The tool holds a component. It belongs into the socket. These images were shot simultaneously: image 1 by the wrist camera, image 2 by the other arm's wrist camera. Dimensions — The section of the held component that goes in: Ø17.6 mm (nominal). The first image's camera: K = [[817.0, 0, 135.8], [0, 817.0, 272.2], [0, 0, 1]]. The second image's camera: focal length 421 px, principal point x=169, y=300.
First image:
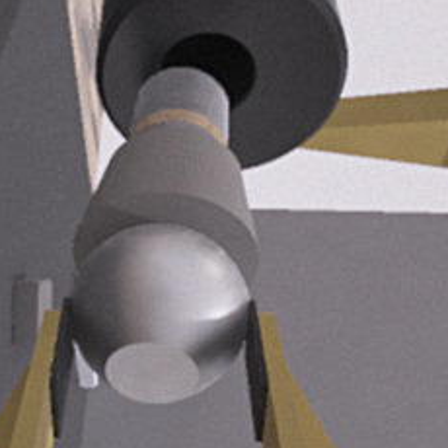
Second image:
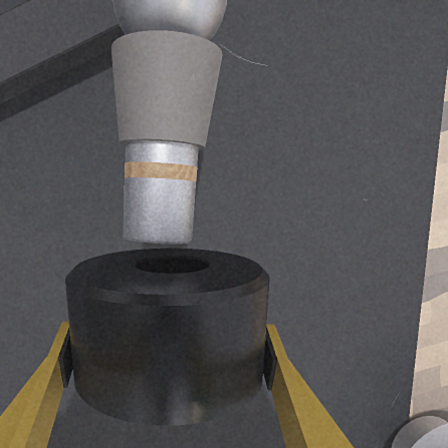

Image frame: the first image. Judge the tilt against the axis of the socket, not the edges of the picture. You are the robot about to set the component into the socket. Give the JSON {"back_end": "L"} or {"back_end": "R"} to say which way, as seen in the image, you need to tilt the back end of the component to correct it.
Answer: {"back_end": "R"}
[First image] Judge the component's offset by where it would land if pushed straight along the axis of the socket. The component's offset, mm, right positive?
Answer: -5 mm
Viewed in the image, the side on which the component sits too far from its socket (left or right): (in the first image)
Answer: Left
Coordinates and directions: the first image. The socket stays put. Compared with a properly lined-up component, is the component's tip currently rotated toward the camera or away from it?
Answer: The tip is rotated 4° away from the camera.
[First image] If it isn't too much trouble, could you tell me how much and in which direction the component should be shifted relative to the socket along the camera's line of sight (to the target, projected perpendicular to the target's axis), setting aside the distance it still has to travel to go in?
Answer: 3 mm toward the camera
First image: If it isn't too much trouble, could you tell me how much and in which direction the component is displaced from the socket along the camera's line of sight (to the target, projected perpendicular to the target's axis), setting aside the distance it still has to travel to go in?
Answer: 3 mm away from the camera
